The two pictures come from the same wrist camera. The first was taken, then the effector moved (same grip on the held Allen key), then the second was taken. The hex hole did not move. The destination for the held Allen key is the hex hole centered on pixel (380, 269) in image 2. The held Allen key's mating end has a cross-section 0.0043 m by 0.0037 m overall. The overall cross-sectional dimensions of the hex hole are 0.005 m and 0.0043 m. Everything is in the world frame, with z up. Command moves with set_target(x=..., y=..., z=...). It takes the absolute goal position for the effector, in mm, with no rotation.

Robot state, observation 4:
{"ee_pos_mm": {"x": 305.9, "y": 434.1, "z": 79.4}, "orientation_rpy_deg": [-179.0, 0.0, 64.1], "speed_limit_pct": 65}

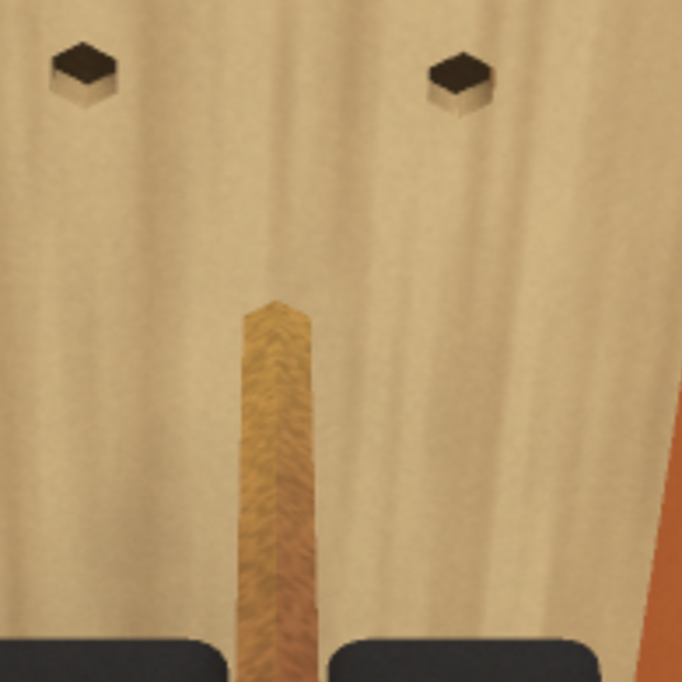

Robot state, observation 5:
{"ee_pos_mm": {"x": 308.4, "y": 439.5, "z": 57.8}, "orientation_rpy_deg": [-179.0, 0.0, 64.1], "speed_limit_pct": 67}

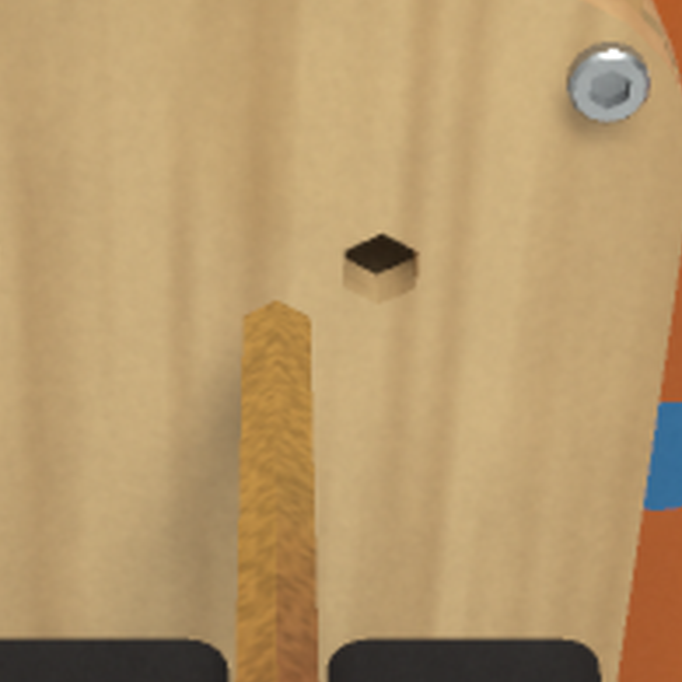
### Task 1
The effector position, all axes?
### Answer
{"x": 308.4, "y": 439.5, "z": 57.8}

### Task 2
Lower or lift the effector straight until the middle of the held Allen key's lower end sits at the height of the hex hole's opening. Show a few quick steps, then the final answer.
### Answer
Now at {"x": 308.4, "y": 439.5, "z": 57.8}
Move by {"x": 0.0, "y": 0.0, "z": -6.5}
x: 308.4 + 0.0 = 308.4
y: 439.5 + 0.0 = 439.5
z: 57.8 - 6.5 = 51.3
Answer: set_target(x=308.4, y=439.5, z=51.3)

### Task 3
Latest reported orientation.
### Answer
[-179.0, 0.0, 64.1]

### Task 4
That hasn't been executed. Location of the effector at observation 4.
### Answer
{"x": 305.9, "y": 434.1, "z": 79.4}
